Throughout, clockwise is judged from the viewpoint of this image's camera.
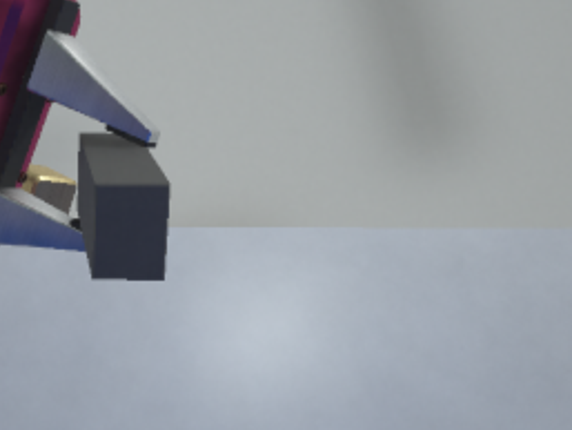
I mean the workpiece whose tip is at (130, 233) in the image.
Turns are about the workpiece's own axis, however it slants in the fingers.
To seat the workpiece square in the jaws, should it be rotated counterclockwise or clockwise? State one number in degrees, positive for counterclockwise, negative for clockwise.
-19.1
